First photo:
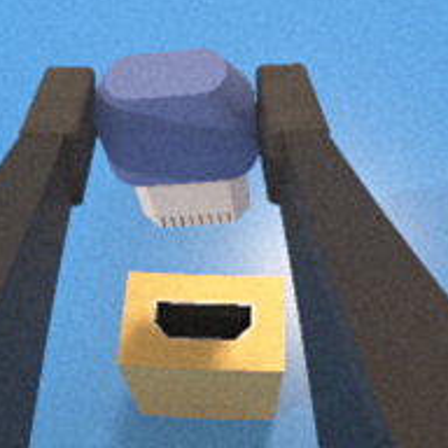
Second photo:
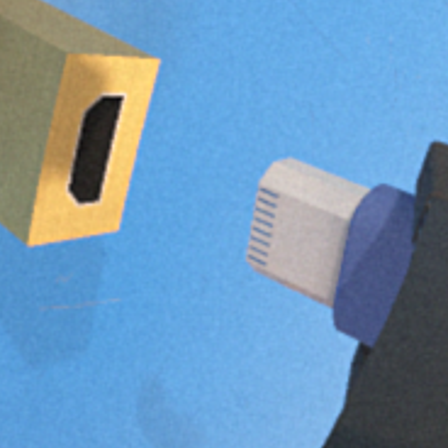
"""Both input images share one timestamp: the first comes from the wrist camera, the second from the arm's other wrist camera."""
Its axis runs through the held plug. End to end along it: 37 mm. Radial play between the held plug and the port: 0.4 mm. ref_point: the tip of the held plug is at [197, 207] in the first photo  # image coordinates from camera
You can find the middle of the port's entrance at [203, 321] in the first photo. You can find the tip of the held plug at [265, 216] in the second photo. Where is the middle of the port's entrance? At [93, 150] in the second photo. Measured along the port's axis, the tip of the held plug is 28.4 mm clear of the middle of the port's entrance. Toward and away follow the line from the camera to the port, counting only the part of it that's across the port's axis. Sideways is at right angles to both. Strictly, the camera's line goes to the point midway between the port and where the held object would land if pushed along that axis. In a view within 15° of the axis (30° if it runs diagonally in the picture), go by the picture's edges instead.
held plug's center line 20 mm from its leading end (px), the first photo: [181, 145]
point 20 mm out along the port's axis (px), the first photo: [198, 281]
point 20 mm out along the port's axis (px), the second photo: [180, 204]
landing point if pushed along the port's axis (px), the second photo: [138, 145]
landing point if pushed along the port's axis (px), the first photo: [203, 274]
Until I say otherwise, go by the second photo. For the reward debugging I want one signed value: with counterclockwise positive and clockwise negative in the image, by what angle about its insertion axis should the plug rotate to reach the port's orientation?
-5°
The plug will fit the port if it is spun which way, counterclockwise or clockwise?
clockwise
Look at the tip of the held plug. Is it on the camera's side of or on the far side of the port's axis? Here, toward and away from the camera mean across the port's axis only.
far side
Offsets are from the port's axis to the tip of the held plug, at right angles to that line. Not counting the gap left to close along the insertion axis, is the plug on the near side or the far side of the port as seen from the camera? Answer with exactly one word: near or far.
far
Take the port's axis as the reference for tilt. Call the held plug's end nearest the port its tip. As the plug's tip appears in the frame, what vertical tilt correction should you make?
Tip tilted up
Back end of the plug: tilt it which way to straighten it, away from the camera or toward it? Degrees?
Away from the camera, 3°
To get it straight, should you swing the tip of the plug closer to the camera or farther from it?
closer
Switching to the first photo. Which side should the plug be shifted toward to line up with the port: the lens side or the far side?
the lens side
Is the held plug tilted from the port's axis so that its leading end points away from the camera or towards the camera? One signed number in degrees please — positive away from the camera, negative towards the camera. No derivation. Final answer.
1
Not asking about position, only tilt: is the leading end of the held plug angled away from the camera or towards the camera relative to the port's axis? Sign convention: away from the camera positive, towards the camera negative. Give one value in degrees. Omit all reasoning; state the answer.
1
